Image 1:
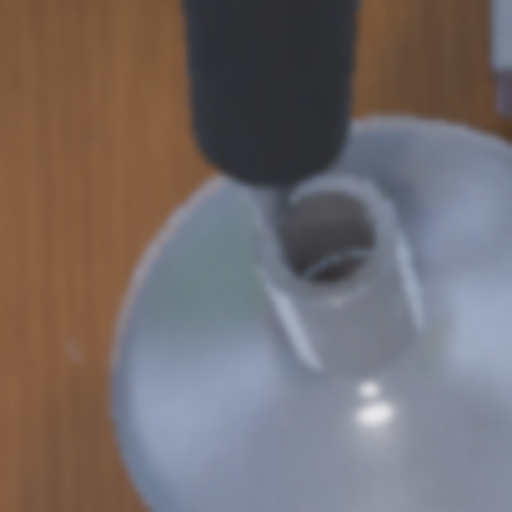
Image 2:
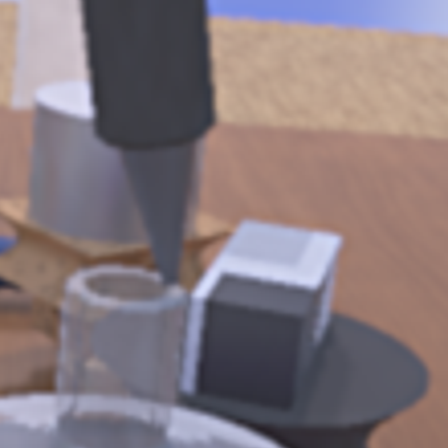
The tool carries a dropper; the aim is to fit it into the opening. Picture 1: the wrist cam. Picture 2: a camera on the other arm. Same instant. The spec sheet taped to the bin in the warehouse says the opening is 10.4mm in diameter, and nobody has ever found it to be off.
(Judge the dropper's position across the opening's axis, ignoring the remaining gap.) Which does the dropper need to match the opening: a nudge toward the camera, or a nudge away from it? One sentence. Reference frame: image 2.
It needs a nudge away from the camera.
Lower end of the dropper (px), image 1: (271, 220)
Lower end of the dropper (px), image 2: (170, 283)
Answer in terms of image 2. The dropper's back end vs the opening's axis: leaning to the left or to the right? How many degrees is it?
11° left
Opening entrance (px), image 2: (126, 286)
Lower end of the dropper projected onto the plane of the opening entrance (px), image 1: (273, 226)
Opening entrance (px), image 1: (325, 236)
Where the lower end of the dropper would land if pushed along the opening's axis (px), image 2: (169, 294)
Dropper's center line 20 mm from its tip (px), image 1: (271, 114)
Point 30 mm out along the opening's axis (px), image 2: (151, 36)
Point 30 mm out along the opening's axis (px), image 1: (264, 74)
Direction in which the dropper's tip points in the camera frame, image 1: [0.00, 0.39, 0.92]
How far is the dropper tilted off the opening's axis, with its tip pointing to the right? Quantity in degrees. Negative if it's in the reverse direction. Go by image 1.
-11
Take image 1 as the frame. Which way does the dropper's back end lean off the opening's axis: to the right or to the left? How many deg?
11° right
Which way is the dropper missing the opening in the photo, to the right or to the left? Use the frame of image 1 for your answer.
It's missing it to the left.
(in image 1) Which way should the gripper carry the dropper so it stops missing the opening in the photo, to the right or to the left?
It should carry it to the right.
